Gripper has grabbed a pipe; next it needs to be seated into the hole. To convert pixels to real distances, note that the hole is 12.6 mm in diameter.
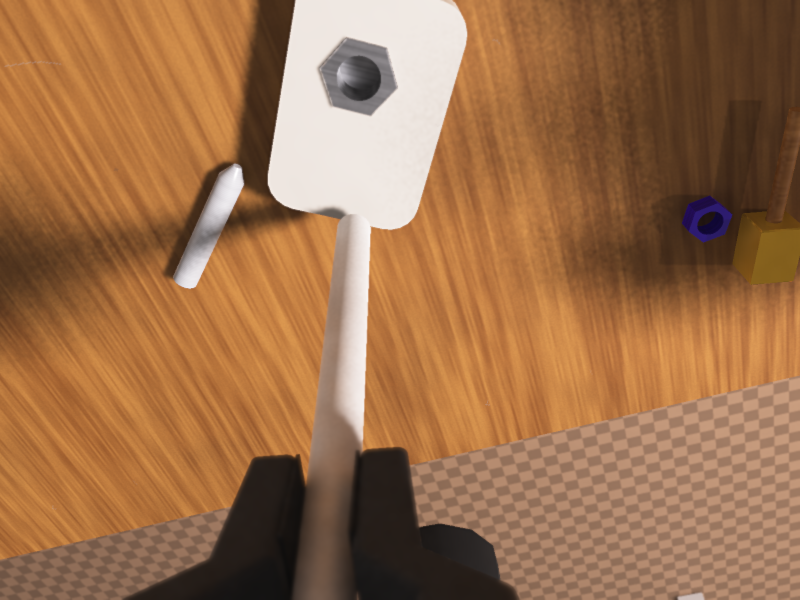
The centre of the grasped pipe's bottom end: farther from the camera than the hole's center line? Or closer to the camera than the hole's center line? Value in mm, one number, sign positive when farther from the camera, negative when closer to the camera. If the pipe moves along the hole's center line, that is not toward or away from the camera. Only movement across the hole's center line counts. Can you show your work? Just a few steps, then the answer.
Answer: Tip at (353, 228), hole at (359, 78)
Gap along the axis ≈ 6.6 mm
Pushed straight in, it lands at (354, 219)
Its miss has a component of 139.3 px farther from the camera
Scale that way ≈ 3.17 px/mm
Offset = 139.3 / 3.17 = 43.9 mm
Final answer: 43.9

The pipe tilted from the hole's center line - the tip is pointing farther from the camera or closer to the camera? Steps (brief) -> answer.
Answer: If it were straight, the pipe would be seen about 26° from end-on
It's seen about 29° from end-on
Its back end leans 29 - 26 = 3° farther from the camera, so its tip points closer to the camera
Final answer: Closer
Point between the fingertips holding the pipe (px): (334, 490)
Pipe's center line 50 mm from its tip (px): (346, 324)
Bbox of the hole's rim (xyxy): [336, 55, 381, 100]
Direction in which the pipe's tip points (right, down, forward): [-0.02, -0.57, 0.82]
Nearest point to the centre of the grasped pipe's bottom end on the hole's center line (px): (357, 84)
